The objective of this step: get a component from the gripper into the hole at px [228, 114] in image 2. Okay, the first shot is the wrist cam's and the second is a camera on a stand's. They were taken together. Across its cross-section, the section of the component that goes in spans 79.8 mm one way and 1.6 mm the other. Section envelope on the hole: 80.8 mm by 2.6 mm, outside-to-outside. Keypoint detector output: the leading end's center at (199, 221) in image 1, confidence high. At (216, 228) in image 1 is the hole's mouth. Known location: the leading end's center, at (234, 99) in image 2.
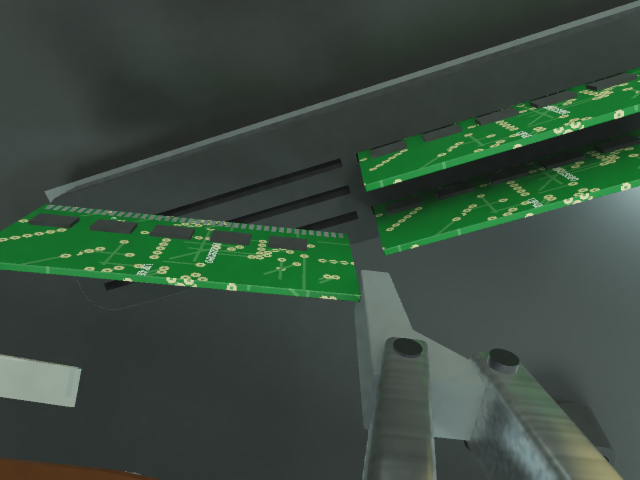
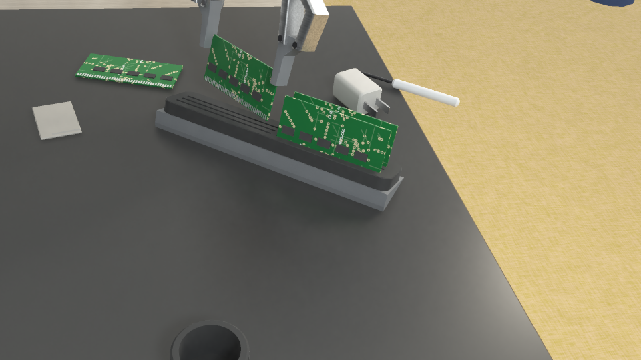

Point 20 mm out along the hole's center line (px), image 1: (199, 256)
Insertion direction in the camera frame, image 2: [-0.22, 0.90, 0.37]

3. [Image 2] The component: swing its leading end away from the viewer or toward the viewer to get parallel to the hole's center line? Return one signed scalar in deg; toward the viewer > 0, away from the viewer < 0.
1
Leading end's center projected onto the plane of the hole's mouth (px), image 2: (231, 112)

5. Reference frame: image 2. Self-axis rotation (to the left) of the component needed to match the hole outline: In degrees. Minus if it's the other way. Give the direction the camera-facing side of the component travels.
-24
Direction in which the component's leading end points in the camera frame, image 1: [-0.03, -0.36, 0.93]

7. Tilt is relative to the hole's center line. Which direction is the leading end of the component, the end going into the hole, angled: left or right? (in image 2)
left

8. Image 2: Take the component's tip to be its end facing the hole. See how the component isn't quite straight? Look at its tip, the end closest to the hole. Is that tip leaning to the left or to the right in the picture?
Left
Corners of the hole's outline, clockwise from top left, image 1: (93, 260), (345, 185), (347, 194), (97, 267)
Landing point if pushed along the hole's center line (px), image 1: (208, 209)
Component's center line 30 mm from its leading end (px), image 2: (243, 61)
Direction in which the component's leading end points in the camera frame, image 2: [-0.27, 0.88, 0.38]
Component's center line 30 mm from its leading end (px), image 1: (171, 267)

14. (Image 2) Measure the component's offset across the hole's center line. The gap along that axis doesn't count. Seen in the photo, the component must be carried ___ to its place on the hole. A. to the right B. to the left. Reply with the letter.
B

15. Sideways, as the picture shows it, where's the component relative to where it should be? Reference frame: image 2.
Too far right

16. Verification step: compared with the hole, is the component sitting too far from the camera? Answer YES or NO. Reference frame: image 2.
YES

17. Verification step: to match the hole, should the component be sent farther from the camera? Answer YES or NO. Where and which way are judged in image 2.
NO
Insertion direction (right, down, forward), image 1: [0.02, -0.38, 0.93]
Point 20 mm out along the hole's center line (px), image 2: (232, 88)

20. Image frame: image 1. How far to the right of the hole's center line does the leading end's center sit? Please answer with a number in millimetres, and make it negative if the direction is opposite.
-1.9

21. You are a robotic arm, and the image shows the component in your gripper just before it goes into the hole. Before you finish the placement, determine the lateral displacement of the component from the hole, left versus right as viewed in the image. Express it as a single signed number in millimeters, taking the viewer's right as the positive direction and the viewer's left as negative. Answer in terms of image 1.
-1.9 mm
